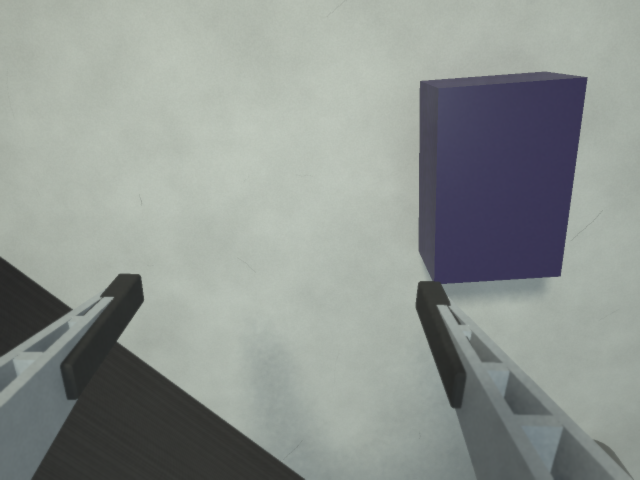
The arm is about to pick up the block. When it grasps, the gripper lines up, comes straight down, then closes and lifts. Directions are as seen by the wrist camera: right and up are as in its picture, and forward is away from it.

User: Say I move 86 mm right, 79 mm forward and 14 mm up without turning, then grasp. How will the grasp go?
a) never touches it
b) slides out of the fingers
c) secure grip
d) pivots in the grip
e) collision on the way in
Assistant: c

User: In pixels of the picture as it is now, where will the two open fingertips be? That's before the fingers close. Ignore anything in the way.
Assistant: [395, 240] and [568, 244]
